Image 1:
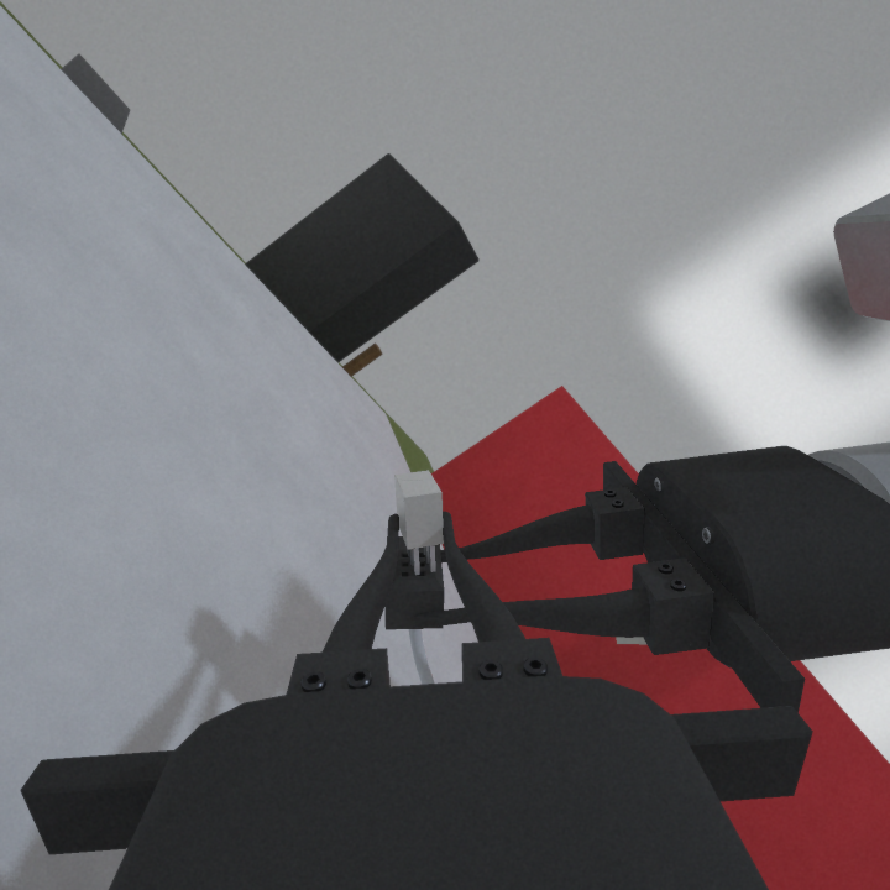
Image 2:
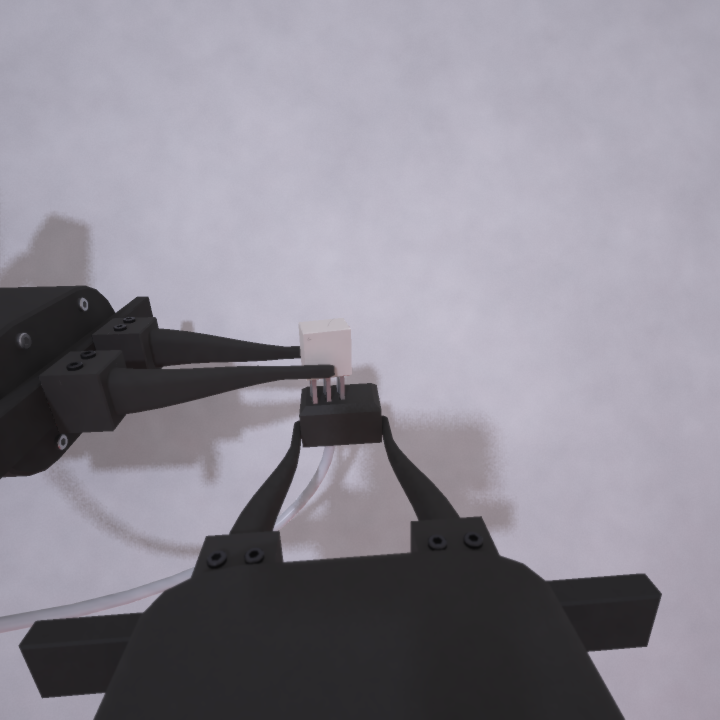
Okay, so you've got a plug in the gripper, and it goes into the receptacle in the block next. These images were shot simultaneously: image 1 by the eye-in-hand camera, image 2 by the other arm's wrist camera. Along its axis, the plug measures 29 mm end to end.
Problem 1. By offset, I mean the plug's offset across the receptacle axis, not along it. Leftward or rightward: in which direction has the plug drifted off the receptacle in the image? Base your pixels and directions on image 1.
Rightward
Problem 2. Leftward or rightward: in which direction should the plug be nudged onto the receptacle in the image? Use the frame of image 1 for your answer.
Leftward
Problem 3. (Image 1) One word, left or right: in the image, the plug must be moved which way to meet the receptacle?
left
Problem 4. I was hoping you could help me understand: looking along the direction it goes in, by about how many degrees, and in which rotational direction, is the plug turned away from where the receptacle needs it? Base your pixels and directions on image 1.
12° counterclockwise
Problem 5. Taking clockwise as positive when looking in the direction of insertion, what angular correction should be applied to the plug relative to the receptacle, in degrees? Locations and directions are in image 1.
12°
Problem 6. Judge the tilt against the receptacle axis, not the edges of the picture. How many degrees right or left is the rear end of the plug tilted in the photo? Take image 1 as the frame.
3° left.
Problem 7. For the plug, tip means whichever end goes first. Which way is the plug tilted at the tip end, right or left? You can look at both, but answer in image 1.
Right
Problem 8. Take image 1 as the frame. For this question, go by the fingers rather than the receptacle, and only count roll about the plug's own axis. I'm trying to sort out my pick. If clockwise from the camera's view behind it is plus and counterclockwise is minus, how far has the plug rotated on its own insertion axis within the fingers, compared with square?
-12°
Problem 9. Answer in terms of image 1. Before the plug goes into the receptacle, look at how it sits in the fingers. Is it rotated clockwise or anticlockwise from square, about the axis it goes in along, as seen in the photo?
It's rotated anticlockwise from square.
